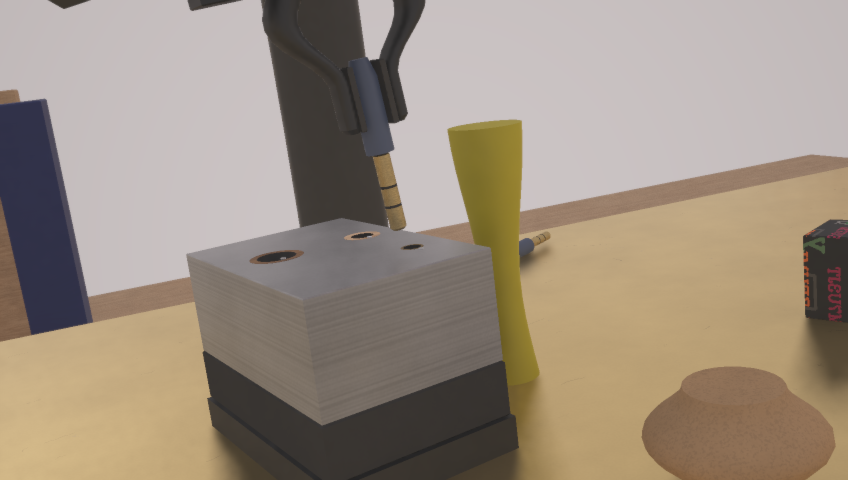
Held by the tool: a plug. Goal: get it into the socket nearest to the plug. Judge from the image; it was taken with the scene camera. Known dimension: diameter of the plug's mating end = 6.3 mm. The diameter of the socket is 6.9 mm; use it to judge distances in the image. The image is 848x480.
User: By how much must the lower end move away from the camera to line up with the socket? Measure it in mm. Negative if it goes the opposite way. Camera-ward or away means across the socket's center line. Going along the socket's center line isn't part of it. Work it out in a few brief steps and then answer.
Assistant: Lower end at (399, 229), socket at (412, 247)
Gap along the axis ≈ 7.0 mm
Pushed straight in, it lands at (401, 246)
Its miss has a component of 1.5 px further from the camera
Scale that way ≈ 0.57 px/mm
Offset = 1.5 / 0.57 = 2.6 mm
Answer: -2.6
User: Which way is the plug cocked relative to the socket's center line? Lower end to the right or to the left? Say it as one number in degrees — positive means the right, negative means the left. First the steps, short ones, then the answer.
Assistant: Lower end at (399, 229)
50 mm back along its center line: (367, 99)
If it were straight, that would be at (381, 96)
The difference has a component of 14.5 px to the left
At about 2.74 px/mm, that's 14.5 / 2.74 = 5.3 mm
Its back end leans asin(5.3 / 50) = 6° that way, so its lower end points to the right
Answer: 6
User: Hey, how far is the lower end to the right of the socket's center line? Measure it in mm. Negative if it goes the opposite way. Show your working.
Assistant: Lower end at (399, 229), socket at (412, 247)
Gap along the axis ≈ 7.0 mm
Pushed straight in, it lands at (401, 246)
Its miss has a component of 10.6 px to the left
Scale that way ≈ 2.65 px/mm
Offset = 10.6 / 2.65 = 4.0 mm
Answer: -4.0
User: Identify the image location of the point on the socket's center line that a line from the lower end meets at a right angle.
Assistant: (409, 229)
